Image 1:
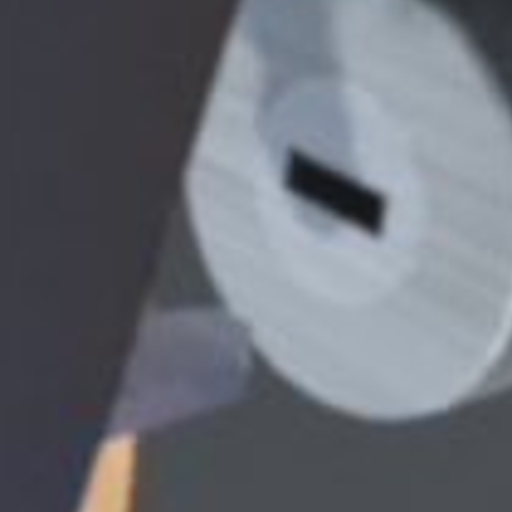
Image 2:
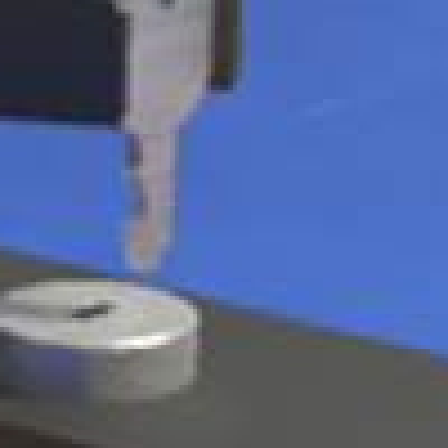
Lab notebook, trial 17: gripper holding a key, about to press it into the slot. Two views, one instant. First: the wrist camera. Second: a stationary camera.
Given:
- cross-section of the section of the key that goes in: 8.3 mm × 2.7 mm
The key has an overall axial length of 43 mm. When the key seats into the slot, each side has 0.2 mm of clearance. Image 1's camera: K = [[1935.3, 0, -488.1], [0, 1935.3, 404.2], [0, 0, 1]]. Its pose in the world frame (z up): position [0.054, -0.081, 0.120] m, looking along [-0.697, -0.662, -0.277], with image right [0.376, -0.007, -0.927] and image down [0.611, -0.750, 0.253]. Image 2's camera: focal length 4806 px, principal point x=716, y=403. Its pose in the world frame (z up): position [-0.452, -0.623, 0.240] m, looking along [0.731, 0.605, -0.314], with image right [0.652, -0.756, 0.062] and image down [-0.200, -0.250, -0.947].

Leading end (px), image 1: x=237, y=335
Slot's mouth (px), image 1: x=334, y=192
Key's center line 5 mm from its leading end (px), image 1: x=170, y=356
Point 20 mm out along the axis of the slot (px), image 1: x=59, y=267
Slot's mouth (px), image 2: x=92, y=311
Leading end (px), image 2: x=142, y=267
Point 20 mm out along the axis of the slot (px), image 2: x=95, y=173
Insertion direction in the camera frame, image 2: [-0.06, 0.95, 0.31]
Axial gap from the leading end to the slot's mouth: 7.5 mm
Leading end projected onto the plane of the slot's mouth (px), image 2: x=141, y=319
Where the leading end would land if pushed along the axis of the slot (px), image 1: x=335, y=306
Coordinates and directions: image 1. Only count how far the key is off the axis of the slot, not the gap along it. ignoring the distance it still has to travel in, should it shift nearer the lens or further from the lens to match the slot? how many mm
nearer the lens, 2.9 mm
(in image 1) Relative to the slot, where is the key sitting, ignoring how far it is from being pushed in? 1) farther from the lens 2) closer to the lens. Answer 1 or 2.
1
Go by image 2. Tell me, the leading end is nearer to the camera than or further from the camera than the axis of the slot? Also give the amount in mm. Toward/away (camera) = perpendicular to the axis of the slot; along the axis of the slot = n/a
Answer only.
Nearer, 3.0 mm
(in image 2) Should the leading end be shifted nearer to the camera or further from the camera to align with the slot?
Further
